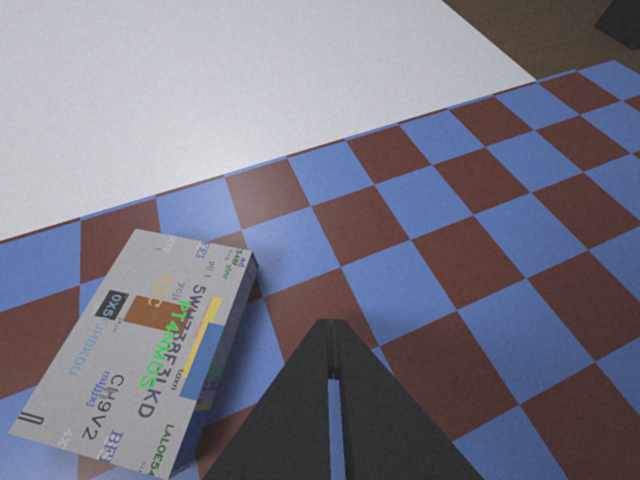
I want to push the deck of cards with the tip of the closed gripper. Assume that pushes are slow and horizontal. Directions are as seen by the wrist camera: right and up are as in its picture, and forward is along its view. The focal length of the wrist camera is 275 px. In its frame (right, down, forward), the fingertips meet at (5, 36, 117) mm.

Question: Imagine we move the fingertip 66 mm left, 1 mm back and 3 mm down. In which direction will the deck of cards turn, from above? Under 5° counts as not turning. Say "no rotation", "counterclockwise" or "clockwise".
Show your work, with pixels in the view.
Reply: The push goes from (330, 323) to (174, 330).
In the view, it goes mostly left.
The center of mass is at (159, 332). Projected to the push's height, it's at (155, 330).
The push's line passes through the center of mass.
Pushing left, through the center of mass, slides it with almost no turn.
Answer: no rotation
